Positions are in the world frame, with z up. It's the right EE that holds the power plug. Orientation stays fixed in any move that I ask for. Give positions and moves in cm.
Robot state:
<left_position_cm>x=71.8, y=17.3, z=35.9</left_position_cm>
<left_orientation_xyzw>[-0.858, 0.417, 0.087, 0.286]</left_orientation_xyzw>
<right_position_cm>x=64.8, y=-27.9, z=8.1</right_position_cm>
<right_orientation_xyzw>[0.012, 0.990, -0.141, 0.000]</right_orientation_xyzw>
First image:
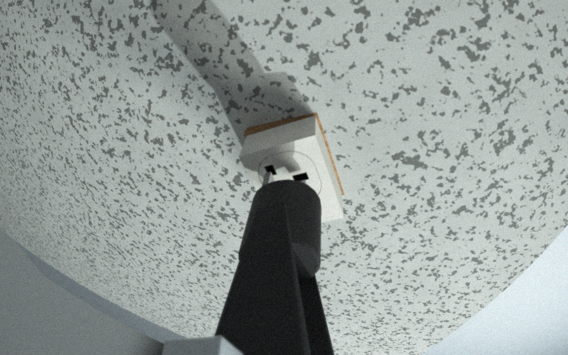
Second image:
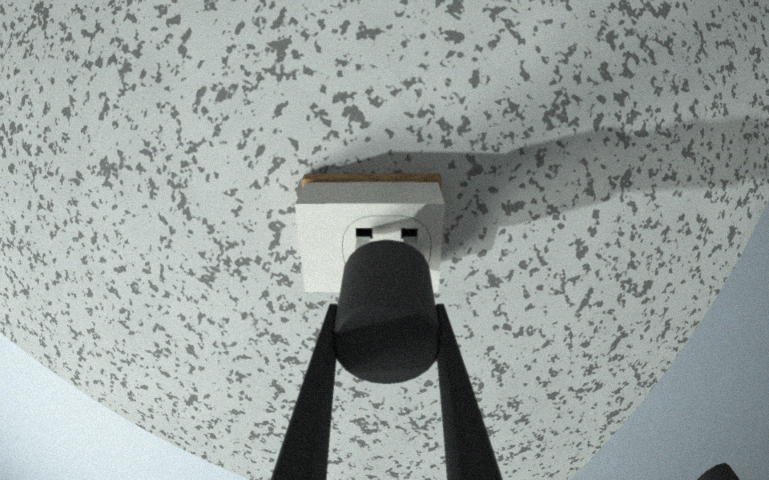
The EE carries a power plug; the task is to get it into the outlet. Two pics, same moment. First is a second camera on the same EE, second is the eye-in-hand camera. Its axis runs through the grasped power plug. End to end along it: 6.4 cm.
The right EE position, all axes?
x=64.8, y=-27.9, z=8.1
